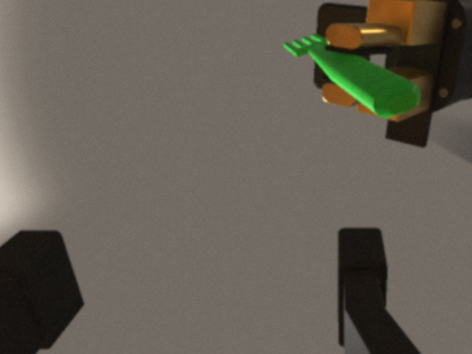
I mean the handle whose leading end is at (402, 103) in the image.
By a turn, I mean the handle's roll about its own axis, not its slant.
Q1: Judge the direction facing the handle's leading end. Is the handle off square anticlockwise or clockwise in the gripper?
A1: Anticlockwise
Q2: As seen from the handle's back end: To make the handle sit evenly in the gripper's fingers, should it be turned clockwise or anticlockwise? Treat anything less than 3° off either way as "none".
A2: Anticlockwise
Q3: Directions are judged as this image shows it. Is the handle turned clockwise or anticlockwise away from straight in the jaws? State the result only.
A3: Anticlockwise
